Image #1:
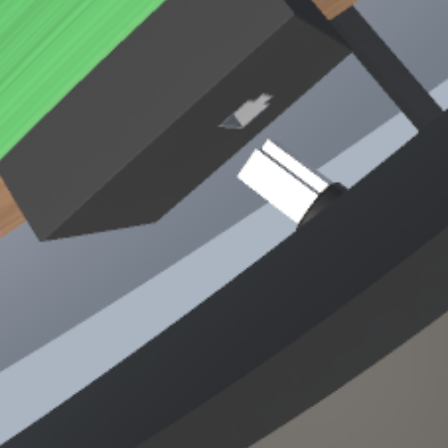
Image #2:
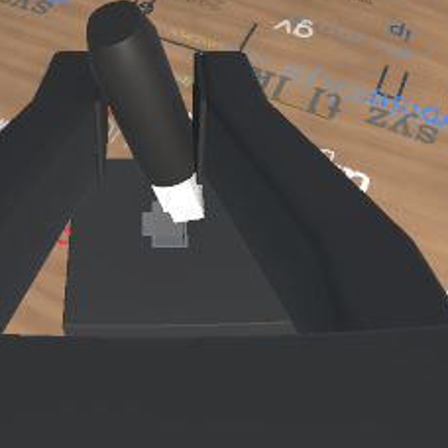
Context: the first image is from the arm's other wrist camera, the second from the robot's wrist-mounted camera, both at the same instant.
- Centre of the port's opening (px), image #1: (245, 114)
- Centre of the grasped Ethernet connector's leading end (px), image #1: (255, 161)
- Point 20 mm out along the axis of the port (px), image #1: (307, 194)
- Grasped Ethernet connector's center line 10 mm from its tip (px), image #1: (295, 192)
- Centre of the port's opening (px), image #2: (169, 223)
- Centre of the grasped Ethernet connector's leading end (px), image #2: (188, 199)
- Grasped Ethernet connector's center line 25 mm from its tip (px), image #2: (157, 128)
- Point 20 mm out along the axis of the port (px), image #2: (168, 170)
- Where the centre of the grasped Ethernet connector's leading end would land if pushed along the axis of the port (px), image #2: (188, 220)
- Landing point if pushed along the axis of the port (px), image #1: (230, 128)

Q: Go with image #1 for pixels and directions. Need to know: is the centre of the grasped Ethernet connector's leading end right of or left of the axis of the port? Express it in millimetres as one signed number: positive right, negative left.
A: -4.0

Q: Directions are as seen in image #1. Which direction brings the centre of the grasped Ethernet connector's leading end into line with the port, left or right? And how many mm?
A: Right, 4.0 mm

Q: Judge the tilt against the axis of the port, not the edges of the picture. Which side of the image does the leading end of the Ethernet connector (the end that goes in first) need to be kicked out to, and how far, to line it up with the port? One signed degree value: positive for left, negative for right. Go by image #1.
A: -14.5°

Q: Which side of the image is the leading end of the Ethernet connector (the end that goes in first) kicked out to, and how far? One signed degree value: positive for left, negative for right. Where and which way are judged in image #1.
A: 14.5°

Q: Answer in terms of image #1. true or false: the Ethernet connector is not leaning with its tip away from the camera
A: false

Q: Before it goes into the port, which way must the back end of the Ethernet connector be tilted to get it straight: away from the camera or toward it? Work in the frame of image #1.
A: The back end must be tilted 3.5° away from the camera.

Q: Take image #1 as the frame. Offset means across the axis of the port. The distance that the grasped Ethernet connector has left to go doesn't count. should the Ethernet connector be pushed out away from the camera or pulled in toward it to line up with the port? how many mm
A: pulled in toward the camera, 1.9 mm

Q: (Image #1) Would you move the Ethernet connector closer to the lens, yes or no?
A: Yes

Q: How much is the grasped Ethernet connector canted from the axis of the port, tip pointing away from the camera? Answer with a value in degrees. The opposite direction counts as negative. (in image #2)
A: -0.1

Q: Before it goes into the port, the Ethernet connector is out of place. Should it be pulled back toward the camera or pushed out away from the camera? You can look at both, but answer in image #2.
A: Pulled back

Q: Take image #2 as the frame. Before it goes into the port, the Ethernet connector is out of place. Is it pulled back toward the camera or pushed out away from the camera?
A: Pushed out
